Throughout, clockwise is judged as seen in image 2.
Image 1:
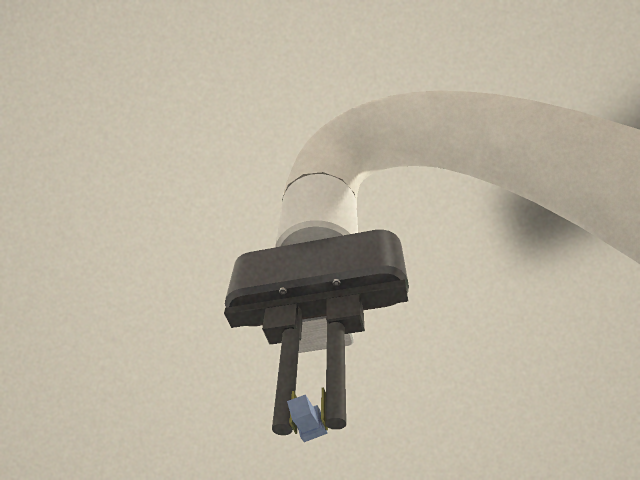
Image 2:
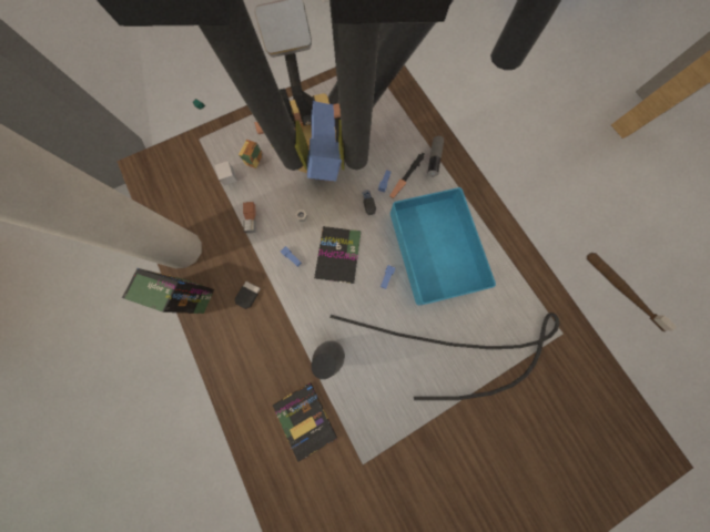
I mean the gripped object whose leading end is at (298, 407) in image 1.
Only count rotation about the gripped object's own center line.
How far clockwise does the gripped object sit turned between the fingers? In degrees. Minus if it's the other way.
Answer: 15

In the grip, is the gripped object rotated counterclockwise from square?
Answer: no

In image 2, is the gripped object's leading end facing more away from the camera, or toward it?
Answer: away
